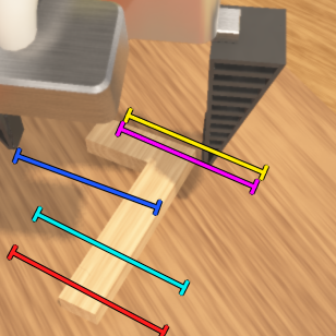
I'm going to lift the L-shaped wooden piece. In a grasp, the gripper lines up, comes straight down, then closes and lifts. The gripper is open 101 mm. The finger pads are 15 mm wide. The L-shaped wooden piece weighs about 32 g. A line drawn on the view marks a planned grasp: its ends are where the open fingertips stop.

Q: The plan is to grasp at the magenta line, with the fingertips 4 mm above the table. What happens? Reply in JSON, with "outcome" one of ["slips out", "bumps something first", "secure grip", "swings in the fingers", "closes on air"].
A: {"outcome": "bumps something first"}
